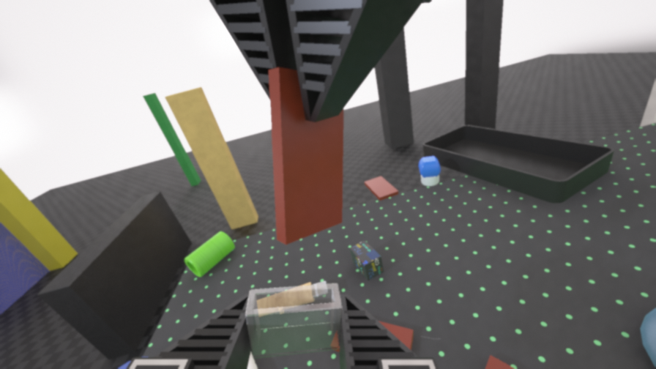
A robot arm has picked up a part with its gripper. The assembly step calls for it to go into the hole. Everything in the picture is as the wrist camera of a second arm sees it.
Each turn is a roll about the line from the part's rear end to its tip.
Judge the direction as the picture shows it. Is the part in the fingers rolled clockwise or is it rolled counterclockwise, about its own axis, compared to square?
Clockwise
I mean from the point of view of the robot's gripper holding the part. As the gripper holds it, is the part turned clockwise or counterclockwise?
Clockwise
